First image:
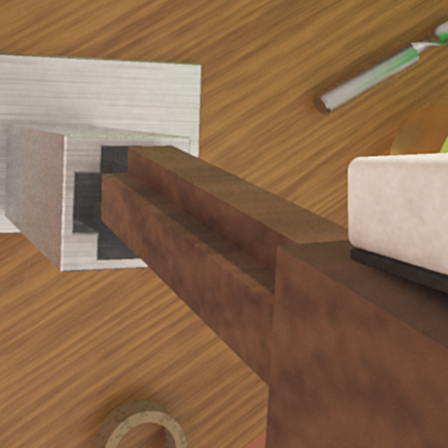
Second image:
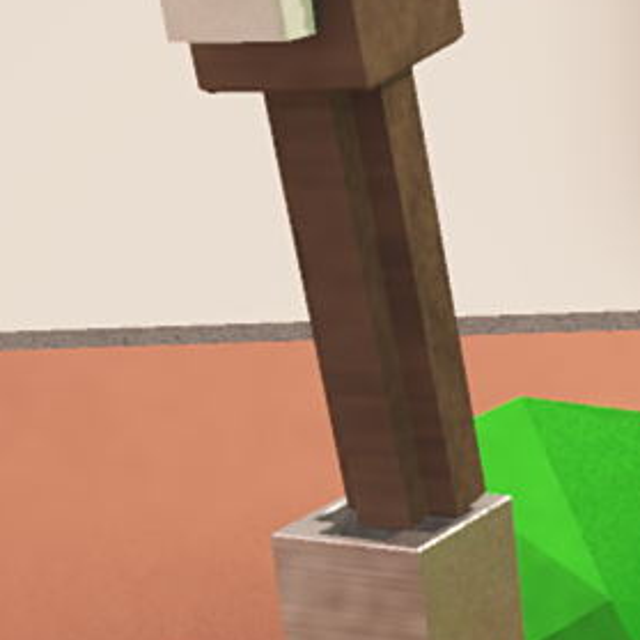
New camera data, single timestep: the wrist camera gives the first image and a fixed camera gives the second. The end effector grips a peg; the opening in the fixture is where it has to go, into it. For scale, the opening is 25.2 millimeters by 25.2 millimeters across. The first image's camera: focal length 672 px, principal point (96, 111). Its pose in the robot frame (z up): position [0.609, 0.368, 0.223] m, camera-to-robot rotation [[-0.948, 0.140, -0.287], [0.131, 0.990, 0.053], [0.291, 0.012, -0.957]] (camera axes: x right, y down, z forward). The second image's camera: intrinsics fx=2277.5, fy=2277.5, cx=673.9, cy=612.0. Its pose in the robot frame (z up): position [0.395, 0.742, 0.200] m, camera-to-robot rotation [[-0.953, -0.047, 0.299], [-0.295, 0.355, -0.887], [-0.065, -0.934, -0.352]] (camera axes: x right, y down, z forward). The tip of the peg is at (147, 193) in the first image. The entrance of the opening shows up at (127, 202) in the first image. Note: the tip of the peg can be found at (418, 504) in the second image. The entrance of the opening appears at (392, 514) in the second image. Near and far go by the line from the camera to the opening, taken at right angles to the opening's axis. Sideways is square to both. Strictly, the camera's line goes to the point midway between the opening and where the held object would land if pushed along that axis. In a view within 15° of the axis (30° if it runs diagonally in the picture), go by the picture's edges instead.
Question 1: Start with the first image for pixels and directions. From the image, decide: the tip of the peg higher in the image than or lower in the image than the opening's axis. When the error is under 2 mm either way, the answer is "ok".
higher
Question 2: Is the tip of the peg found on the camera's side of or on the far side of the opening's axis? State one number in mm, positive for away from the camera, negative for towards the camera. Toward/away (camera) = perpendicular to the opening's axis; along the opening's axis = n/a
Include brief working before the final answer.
The first image: tip at (147, 193), opening at (127, 202)
The second image: tip at (418, 504), opening at (392, 514)
Let g be the gap along the axis, d the offset away from the first image's camera, and s the offset downward in the first image
s ≈ -3.5 mm
In the first image it looks 3.2 mm out along the axis: 0.36 g + 0.93 d + 0.03 s = 3.2
In the second image it looks 1.3 mm out along the axis: 0.95 g - 0.25 d - 0.17 s = 1.3
Solving: g = 1.5 mm, d = 3.0 mm
=> 3.0
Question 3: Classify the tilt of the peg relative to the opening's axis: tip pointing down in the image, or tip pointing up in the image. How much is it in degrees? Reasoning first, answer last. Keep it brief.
Tip at (147, 193)
50 mm back along its center line: (261, 274)
If it were straight, that would be at (264, 234)
The difference has a component of 38.6 px down in the image
At about 6.45 px/mm, that's 38.6 / 6.45 = 6.0 mm
Its back end leans asin(6.0 / 50) = 7° that way, so its tip points up in the image
=> up, 7°
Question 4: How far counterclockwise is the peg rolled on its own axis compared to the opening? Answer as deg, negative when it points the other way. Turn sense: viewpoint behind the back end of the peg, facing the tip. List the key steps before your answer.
Across its tip, its midline runs from (145, 236) to (148, 149)
Matched to the opening, that would run from (143, 236) to (150, 149)
So it's rolled about 3° counterclockwise
=> 3
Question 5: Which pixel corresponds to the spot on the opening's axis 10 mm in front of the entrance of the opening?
(143, 209)
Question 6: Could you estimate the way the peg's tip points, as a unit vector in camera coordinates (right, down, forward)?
[-0.29, -0.14, 0.95]
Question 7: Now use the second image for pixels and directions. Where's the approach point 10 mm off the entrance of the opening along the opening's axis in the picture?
(386, 459)
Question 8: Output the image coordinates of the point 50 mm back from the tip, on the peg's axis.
(365, 229)
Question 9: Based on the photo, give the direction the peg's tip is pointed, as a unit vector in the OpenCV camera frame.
[0.12, 0.88, 0.46]
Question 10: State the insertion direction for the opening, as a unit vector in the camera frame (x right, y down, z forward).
[0.06, 0.93, 0.35]
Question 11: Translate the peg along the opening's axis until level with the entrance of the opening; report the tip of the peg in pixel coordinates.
(419, 512)
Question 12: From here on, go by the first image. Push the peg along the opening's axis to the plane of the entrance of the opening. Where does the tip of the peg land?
(144, 192)
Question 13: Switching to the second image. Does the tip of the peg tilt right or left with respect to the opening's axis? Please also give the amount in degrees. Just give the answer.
right, 4°
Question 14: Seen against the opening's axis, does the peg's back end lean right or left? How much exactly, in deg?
left, 4°
